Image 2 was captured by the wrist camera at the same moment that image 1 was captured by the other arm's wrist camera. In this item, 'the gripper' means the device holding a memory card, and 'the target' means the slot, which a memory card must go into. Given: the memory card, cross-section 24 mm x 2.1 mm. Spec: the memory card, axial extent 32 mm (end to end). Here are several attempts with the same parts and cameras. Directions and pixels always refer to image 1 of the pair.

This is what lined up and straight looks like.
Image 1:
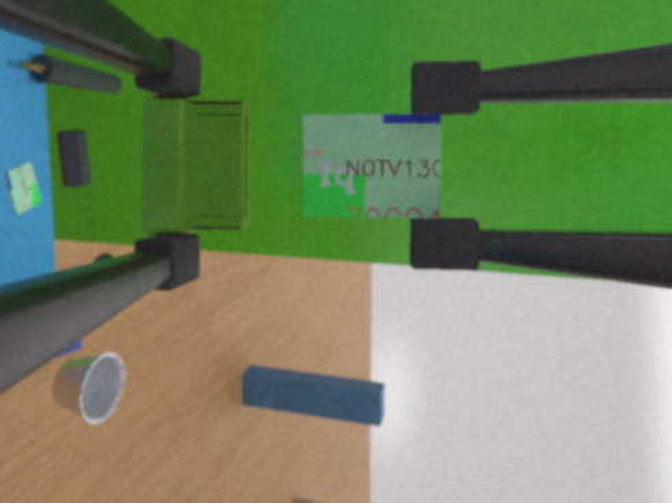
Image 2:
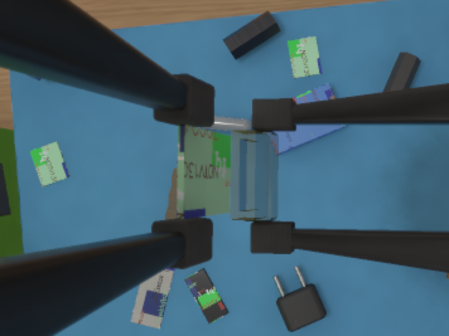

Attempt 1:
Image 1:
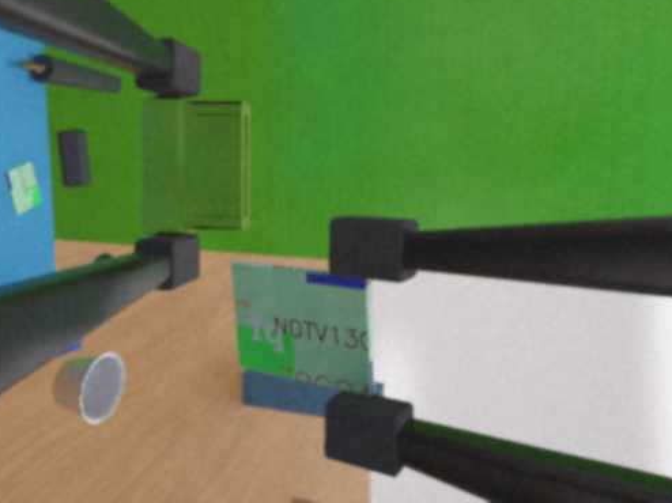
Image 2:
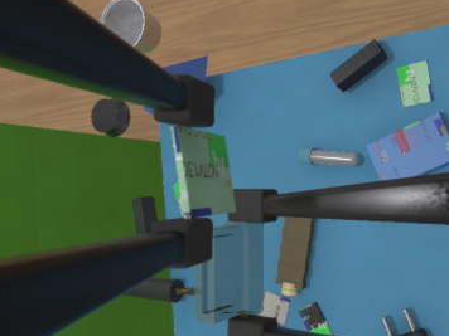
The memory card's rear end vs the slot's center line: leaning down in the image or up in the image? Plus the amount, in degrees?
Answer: Down, 3°
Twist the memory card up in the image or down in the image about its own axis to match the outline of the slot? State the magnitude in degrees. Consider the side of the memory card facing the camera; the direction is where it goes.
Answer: Up, 10°
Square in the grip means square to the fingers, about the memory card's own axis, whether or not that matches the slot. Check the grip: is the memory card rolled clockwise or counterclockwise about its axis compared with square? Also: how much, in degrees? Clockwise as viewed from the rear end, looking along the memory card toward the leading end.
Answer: Counterclockwise, 10°
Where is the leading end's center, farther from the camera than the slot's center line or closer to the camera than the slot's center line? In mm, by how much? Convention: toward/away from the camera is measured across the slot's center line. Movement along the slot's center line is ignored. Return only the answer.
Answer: Closer, 7.4 mm
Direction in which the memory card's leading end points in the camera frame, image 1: [-0.88, -0.02, 0.48]
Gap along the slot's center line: 1.0 mm

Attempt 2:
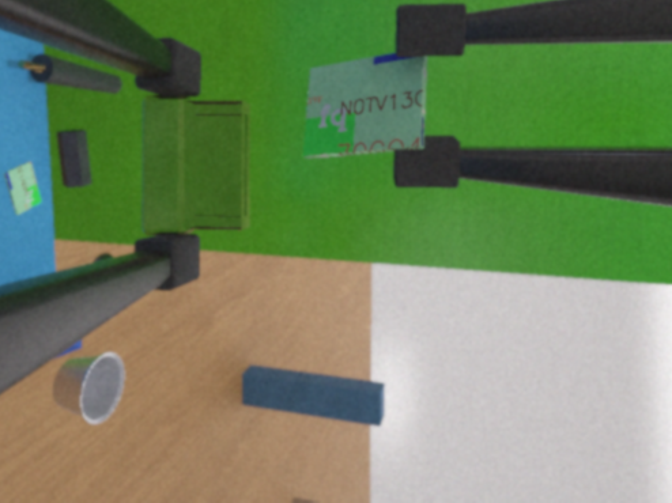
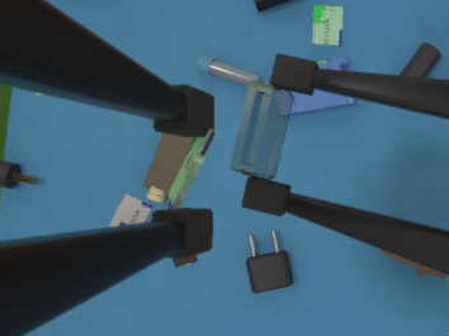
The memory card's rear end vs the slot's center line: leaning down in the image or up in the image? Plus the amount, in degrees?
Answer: Up, 5°
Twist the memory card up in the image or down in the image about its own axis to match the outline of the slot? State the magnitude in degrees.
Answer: Down, 14°
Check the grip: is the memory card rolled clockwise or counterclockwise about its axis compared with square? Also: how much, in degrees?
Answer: Clockwise, 25°
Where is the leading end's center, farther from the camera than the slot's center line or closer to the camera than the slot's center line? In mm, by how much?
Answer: Farther, 13.8 mm
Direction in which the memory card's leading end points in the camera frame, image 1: [-0.84, 0.05, 0.54]
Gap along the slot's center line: 13.4 mm

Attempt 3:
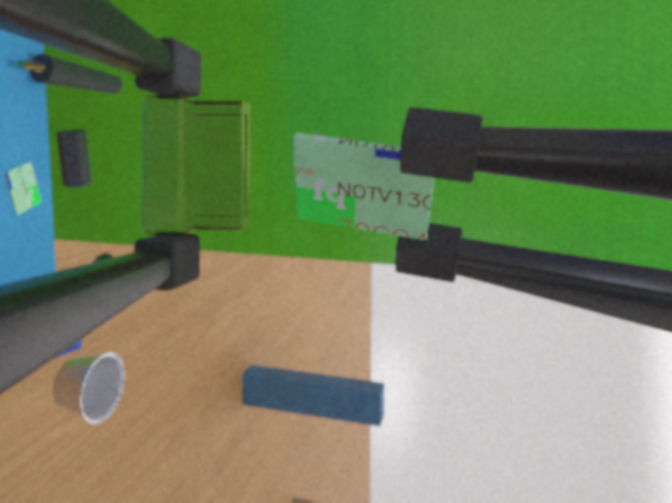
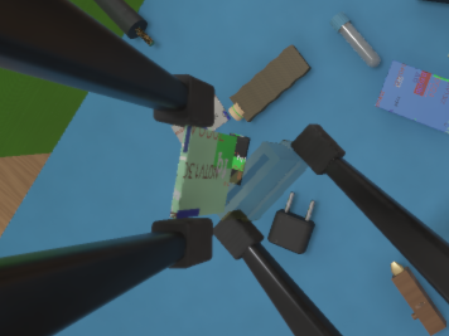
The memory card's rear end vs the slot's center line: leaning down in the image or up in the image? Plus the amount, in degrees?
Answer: Down, 8°
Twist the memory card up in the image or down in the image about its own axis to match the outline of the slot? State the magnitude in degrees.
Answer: Up, 36°
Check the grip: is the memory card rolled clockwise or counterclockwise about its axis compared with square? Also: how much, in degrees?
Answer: Clockwise, 10°
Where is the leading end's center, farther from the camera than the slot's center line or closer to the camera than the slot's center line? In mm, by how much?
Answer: Farther, 0.5 mm
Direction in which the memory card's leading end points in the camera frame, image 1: [-0.96, -0.14, 0.23]
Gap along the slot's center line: 12.3 mm

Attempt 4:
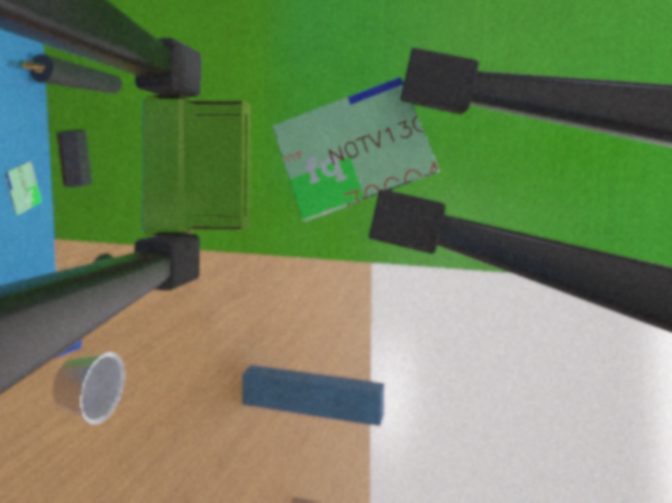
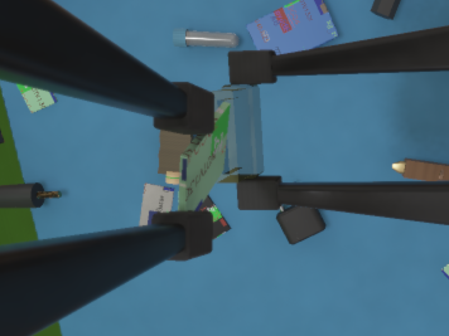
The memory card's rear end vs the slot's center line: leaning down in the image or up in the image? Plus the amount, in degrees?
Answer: Up, 21°
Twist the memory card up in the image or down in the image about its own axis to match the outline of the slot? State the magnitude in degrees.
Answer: Down, 17°
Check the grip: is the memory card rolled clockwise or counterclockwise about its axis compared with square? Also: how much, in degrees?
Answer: Clockwise, 17°
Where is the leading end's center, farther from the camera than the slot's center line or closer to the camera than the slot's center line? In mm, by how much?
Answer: Closer, 4.7 mm
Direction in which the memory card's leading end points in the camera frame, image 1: [-0.93, 0.35, 0.10]
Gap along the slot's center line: 11.1 mm

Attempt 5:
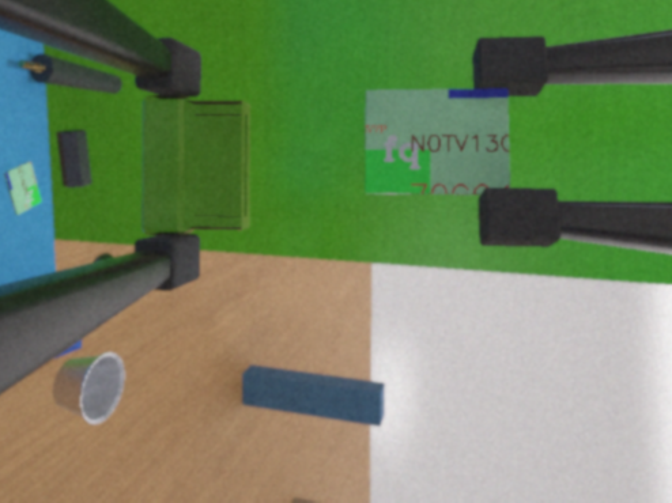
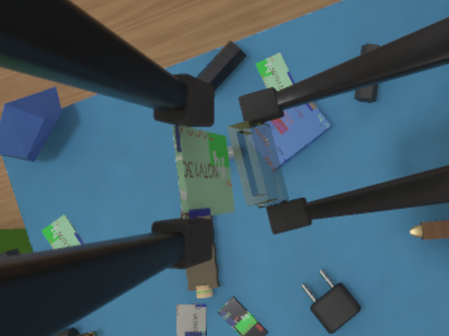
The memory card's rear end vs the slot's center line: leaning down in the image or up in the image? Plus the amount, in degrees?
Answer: 0°
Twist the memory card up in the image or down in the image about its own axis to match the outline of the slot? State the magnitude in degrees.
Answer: Down, 8°
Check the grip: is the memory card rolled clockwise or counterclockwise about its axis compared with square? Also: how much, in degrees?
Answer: Counterclockwise, 8°
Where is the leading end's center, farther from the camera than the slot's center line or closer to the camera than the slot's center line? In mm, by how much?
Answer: Closer, 2.0 mm
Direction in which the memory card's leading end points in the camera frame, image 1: [-0.99, -0.01, 0.12]
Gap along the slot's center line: 28.7 mm
